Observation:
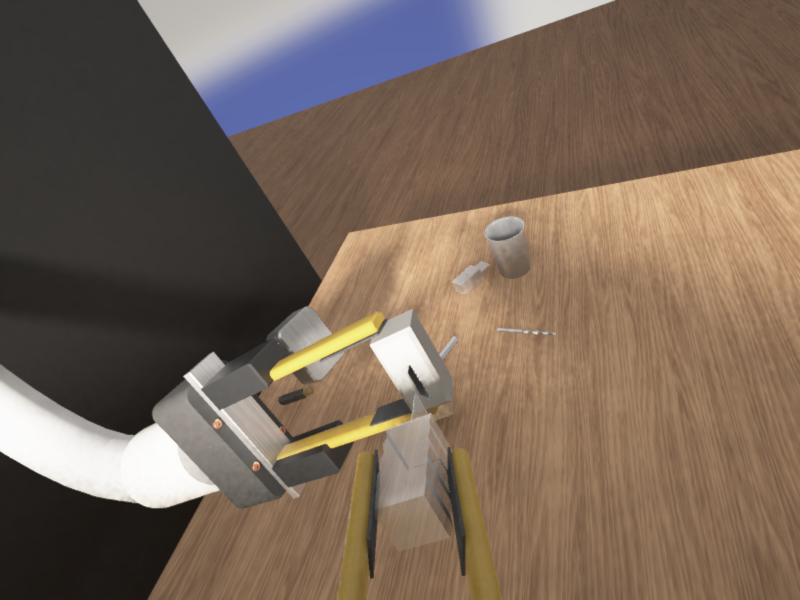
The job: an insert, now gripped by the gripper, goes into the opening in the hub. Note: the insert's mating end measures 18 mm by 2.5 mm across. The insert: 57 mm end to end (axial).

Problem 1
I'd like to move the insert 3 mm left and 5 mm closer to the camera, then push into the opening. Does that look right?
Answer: Yes. It's already straight, so go ahead.
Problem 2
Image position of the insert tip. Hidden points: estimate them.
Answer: (422, 409)
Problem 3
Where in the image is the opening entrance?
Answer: (417, 383)
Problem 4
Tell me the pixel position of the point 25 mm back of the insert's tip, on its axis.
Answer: (418, 450)
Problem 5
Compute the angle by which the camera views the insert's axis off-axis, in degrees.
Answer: 36
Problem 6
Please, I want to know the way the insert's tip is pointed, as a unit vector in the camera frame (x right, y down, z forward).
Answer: [0.11, -0.37, 0.92]
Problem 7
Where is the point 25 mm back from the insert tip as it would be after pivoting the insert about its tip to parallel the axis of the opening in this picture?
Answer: (419, 451)
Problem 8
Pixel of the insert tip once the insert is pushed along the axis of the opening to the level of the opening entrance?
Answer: (423, 393)
